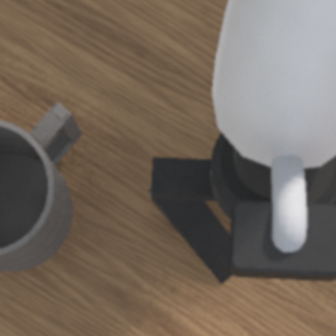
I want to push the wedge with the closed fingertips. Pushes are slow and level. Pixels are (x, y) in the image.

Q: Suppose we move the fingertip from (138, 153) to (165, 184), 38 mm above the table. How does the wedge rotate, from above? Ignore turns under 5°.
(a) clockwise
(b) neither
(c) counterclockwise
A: b
